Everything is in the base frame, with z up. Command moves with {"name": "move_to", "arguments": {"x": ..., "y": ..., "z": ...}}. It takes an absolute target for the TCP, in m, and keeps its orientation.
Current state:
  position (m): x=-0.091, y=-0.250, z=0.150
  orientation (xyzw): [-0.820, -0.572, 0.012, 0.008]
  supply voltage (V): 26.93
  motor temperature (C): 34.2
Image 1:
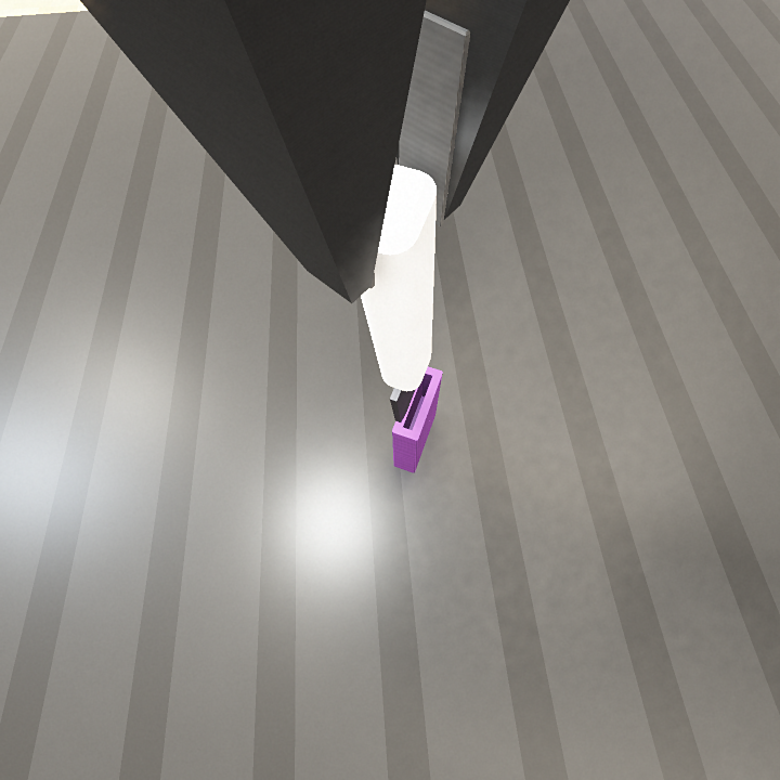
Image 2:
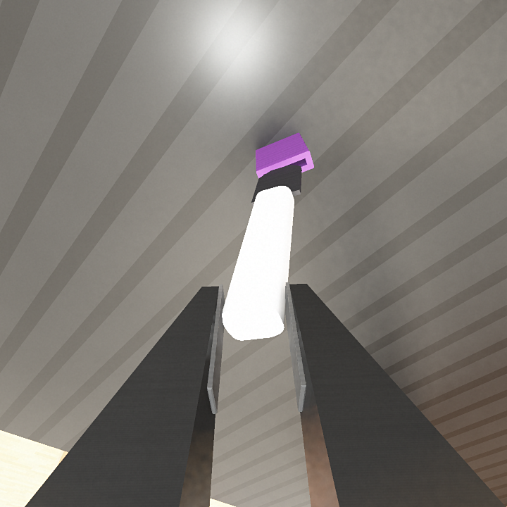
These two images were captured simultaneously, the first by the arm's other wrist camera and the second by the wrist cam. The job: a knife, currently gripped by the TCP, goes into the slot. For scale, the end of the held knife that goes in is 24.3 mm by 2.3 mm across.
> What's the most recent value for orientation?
[-0.820, -0.572, 0.012, 0.008]

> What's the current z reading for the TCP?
0.150
